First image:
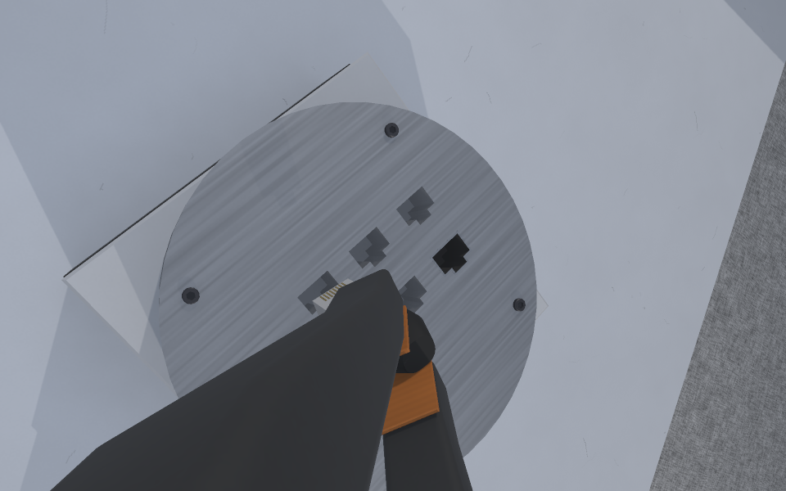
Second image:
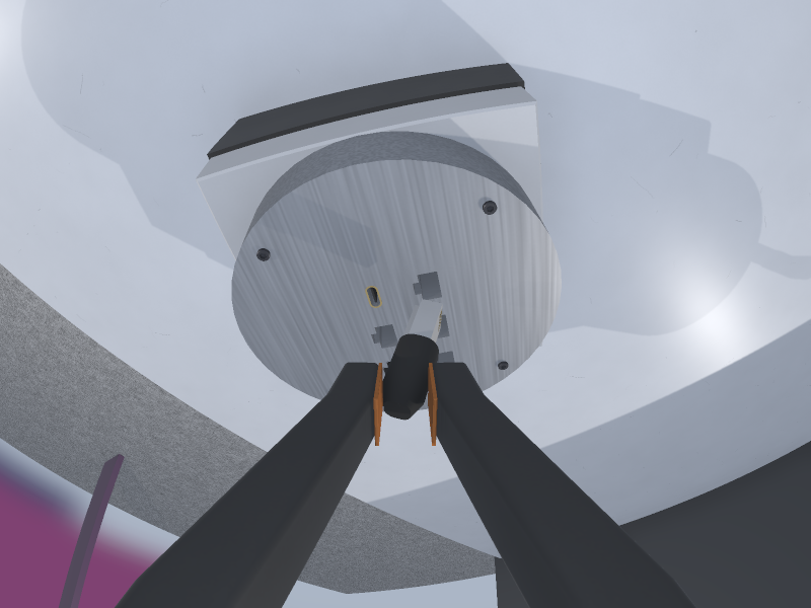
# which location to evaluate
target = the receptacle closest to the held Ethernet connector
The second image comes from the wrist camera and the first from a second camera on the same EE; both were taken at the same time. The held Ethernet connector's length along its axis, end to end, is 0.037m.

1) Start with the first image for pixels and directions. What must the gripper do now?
Tilt the held Ethernet connector's tail end 11° up in the image and 17° towards the camera, pivoting on its tip. Roll it 12° counterclockwise, as seen from its tail end. Shift the held Ethernet connector 0.8 mm up in the image. Then guide it straight in.
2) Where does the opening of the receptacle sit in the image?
(319, 292)
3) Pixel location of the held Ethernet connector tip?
(333, 299)
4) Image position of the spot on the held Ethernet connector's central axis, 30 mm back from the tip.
(399, 341)
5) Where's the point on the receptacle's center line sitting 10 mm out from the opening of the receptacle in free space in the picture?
(329, 294)
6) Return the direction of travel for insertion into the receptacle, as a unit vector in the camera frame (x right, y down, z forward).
[-0.40, 0.02, 0.92]
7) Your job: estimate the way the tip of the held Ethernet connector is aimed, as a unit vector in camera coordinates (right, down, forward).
[-0.58, -0.24, 0.78]
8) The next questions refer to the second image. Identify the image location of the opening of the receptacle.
(429, 286)
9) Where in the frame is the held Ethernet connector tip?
(431, 313)
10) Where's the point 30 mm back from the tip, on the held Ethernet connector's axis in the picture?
(404, 389)
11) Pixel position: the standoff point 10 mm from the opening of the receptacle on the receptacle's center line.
(432, 305)
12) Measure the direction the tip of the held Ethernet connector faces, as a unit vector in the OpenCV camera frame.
[0.29, -0.69, 0.66]
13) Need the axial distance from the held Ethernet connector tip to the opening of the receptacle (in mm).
13.9 mm
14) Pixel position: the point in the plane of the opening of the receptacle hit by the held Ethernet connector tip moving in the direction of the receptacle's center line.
(427, 285)
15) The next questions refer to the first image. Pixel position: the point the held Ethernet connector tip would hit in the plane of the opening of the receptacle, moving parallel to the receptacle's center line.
(319, 295)
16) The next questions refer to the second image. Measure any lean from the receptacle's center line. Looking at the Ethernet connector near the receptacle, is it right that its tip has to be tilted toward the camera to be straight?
No
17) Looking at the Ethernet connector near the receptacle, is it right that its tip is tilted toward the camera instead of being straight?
Yes
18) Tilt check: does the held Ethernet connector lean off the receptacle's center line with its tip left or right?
Right
